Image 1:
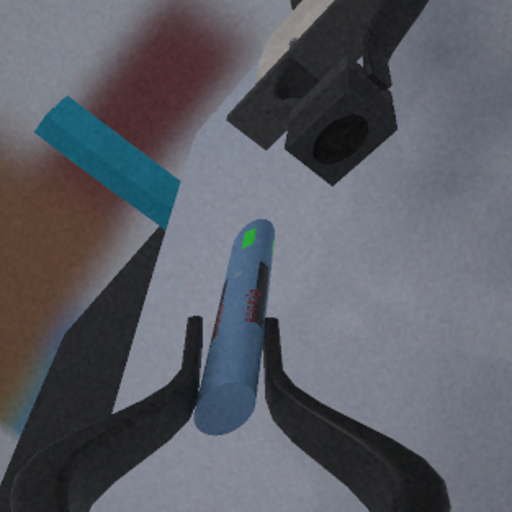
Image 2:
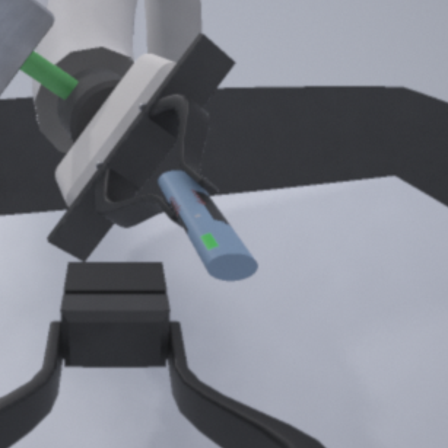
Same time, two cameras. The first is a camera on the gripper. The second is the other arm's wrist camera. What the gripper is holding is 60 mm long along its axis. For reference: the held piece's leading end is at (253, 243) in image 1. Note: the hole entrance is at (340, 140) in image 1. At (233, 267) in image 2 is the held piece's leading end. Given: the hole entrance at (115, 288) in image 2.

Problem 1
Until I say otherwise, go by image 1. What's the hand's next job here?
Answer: Tilt the held piece's back end 2° to the left and 10° away from the viewer, pivoting on its tip. Roll it 12° clockwise, as seen from its back end. Shift the held piece 19 mm to the right and 29 mm toward the viewer. Then guide it straight in.
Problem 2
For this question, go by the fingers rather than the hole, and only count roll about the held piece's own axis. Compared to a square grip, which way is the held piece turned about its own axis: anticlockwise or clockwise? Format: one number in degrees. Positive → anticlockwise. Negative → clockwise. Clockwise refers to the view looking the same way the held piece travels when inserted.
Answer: -26
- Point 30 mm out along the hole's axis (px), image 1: (338, 211)
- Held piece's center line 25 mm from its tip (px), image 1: (243, 299)
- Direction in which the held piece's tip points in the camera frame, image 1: [0.11, -0.39, 0.91]
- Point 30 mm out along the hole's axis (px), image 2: (115, 237)
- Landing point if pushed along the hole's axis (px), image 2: (241, 288)
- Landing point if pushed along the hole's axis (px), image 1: (258, 217)
